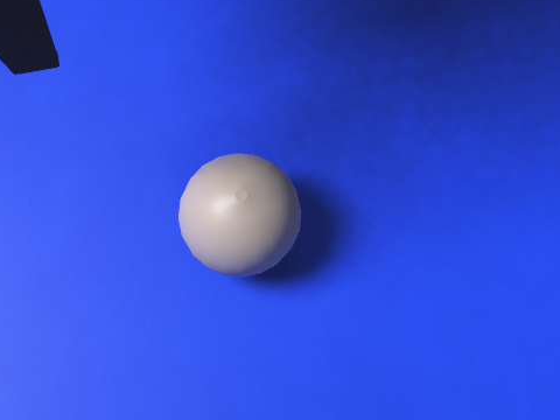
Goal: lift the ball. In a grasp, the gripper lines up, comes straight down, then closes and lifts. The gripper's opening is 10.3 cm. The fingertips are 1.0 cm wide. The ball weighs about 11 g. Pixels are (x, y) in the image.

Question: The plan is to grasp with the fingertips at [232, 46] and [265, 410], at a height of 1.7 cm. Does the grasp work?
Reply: Yes.
